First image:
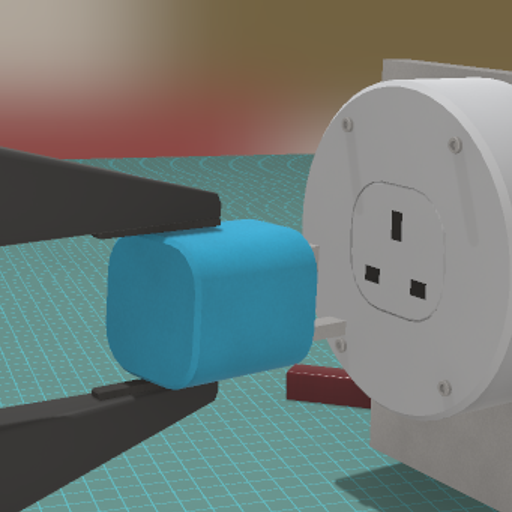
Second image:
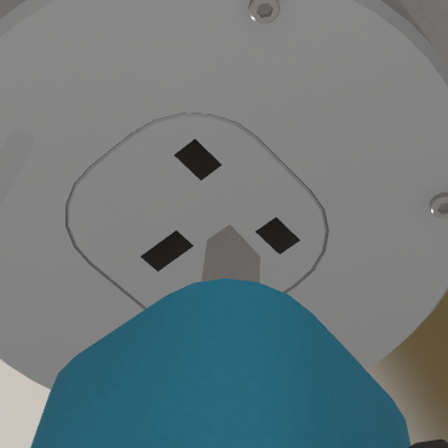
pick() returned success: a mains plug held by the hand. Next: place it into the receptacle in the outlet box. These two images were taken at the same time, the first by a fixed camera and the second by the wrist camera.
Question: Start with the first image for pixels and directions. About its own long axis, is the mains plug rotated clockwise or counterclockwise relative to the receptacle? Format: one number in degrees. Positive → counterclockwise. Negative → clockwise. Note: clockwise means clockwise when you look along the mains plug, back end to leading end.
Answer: 0
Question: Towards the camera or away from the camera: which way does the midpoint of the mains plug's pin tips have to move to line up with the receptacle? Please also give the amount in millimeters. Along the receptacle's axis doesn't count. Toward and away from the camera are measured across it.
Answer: Away, 0.4 mm
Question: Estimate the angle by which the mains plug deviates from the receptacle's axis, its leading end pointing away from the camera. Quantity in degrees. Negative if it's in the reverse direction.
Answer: 10
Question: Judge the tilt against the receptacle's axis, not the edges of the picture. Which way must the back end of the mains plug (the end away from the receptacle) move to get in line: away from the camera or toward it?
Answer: Away from the camera
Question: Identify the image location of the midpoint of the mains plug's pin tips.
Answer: (313, 284)
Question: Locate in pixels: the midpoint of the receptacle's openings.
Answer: (395, 250)
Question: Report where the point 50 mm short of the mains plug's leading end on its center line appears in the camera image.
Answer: (173, 305)
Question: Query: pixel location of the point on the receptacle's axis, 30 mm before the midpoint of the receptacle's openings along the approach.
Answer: (313, 261)
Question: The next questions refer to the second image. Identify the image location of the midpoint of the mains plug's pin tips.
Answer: (232, 333)
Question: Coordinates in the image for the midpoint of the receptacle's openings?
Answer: (198, 228)
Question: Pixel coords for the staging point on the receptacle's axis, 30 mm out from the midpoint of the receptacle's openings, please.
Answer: (208, 356)
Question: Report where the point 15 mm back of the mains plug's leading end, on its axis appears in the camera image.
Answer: (226, 413)
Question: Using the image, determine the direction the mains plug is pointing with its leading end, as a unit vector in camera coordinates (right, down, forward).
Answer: [0.12, -0.37, 0.92]
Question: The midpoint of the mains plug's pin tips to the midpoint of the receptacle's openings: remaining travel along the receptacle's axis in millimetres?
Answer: 31.4 mm
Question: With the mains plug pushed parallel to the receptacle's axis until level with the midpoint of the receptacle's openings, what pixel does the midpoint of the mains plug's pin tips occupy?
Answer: (216, 202)
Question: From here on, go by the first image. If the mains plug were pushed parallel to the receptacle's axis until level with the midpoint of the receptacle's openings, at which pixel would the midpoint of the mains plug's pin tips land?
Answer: (399, 272)
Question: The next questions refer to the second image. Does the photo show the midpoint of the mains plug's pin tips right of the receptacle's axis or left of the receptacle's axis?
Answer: Right
